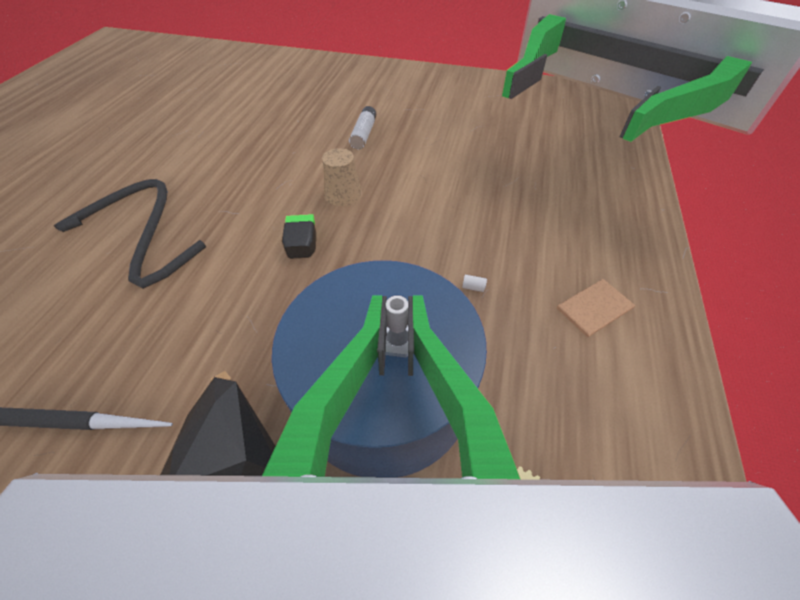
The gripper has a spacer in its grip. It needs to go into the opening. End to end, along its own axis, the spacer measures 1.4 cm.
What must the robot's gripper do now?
Move the spacer 0.7 mm further from the camera. Then guide it straight in.
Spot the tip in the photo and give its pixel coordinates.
x=397, y=324
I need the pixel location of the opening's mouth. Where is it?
x=397, y=335
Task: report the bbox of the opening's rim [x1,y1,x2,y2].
[386, 326, 409, 345]
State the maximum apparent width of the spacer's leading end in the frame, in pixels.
21 px
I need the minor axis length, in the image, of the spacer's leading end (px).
17 px
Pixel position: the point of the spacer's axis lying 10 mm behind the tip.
x=397, y=310
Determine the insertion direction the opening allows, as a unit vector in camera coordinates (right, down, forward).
[0.00, 0.60, 0.80]
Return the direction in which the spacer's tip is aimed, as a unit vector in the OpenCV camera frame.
[0.01, 0.60, 0.80]
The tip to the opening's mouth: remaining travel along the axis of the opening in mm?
10.5 mm
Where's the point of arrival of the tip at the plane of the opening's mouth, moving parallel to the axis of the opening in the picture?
x=397, y=337
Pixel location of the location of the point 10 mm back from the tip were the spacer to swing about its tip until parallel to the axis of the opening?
x=397, y=310
